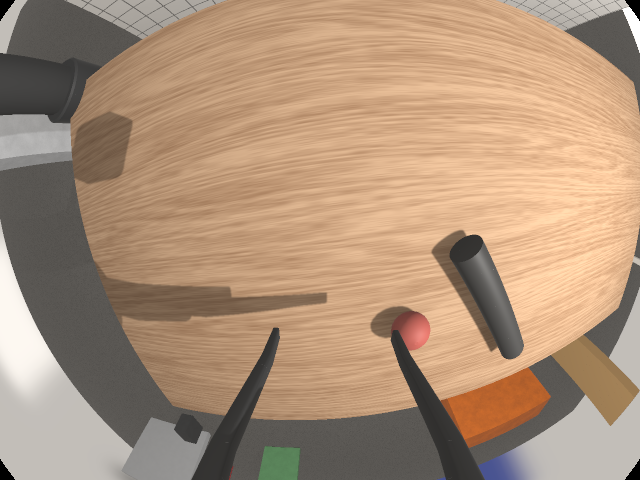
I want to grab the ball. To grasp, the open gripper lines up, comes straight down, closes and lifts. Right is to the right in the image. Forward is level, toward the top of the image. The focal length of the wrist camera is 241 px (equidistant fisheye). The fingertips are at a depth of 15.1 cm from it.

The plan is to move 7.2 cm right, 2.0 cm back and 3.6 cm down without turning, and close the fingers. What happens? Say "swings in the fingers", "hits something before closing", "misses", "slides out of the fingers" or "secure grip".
slides out of the fingers
